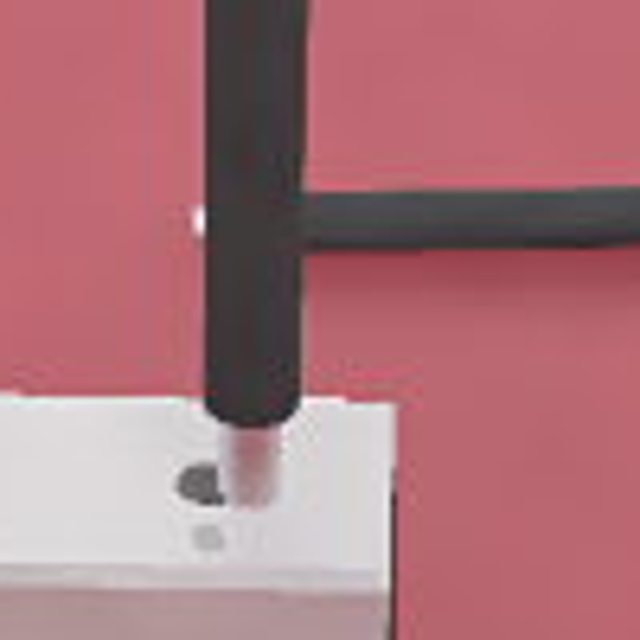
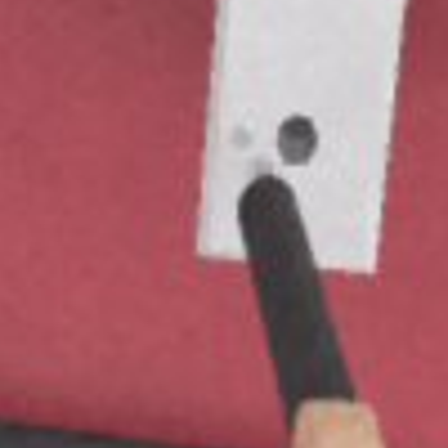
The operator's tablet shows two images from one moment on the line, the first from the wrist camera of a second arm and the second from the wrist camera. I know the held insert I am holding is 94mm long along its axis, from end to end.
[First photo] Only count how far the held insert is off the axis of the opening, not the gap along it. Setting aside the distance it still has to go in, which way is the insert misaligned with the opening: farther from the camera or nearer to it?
Nearer
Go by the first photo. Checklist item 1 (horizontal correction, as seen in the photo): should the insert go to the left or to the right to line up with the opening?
Left
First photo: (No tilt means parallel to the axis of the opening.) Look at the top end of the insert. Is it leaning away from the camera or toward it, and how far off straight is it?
Away from the camera, 8 degrees
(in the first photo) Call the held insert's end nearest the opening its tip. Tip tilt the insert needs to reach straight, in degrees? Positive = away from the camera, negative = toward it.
+8°
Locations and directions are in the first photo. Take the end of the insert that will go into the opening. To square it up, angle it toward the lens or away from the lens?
Away from the lens
